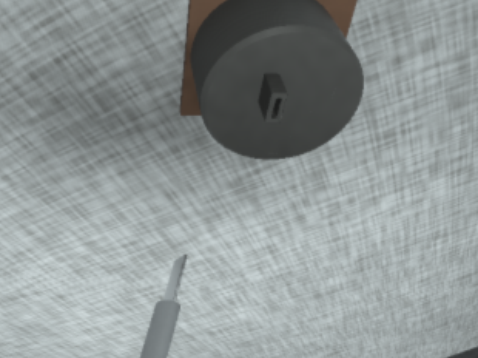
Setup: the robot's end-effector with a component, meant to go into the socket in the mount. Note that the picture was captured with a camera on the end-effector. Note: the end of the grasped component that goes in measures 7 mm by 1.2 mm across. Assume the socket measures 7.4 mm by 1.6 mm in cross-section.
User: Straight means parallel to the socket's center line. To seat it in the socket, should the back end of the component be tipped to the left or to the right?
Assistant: right
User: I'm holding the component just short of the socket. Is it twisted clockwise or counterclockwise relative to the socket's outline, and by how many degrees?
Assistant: Clockwise, 28 degrees.
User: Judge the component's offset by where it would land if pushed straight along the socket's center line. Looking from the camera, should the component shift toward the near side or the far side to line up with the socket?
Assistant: Near side
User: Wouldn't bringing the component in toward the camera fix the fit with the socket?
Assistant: Yes
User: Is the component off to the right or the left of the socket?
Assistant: It's off to the left.
